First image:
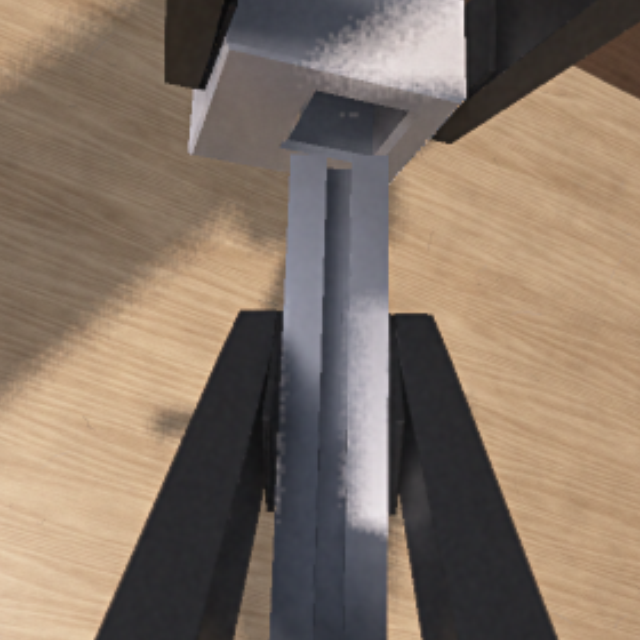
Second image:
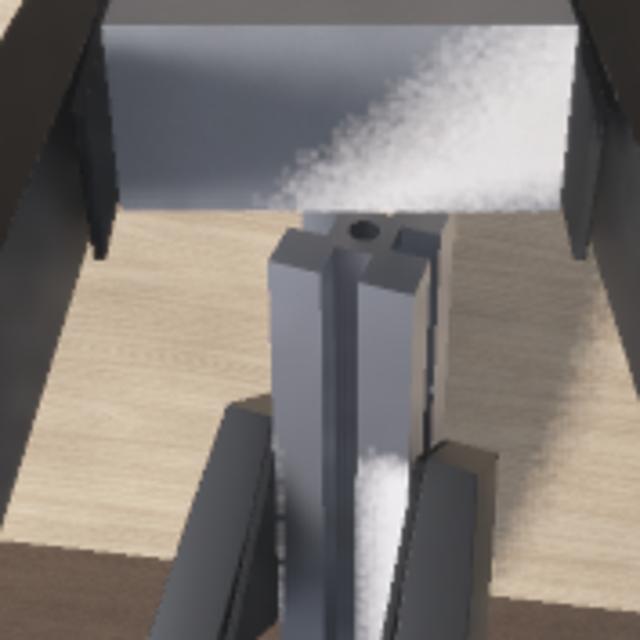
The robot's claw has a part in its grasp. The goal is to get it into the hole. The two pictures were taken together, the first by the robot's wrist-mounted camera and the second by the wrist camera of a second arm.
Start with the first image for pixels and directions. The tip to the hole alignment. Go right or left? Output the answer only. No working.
right

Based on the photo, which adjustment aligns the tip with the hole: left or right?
right

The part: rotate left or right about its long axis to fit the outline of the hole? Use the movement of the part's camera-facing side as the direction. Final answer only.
right

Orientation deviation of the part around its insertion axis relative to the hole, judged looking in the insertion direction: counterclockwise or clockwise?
counterclockwise

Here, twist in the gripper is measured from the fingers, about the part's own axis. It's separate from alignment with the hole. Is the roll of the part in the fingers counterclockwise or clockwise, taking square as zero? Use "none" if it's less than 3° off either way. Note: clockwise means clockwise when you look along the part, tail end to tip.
none

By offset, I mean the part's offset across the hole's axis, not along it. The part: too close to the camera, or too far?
Too close

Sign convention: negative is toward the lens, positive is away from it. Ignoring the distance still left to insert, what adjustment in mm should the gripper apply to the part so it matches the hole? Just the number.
5
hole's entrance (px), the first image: (346, 131)
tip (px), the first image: (339, 178)
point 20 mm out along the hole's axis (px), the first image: (344, 211)
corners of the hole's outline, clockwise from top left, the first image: (316, 95), (410, 116), (372, 162), (287, 145)
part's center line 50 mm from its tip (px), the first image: (333, 406)
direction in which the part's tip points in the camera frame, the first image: [0.03, -0.96, 0.28]
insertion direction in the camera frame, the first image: [0.03, -0.96, 0.28]
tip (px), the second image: (364, 230)
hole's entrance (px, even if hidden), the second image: (387, 120)
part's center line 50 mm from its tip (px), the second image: (361, 488)
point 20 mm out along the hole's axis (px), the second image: (385, 239)
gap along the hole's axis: 15 mm
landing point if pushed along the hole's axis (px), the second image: (365, 140)
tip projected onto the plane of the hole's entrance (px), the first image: (340, 118)
